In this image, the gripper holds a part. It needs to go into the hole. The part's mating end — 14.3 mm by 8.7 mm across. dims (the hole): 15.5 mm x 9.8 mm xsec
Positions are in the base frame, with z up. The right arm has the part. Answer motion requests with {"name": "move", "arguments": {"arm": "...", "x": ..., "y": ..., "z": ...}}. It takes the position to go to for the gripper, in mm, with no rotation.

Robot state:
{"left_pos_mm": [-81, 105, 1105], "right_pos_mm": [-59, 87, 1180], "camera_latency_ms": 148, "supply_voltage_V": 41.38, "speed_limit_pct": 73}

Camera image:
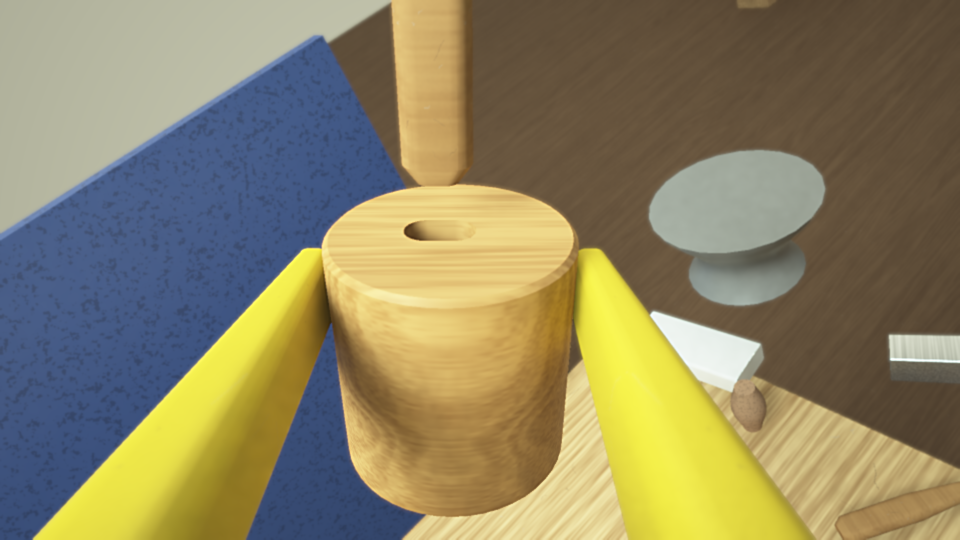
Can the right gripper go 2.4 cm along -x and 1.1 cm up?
{"name": "move", "arguments": {"arm": "right", "x": -83, "y": 87, "z": 1191}}
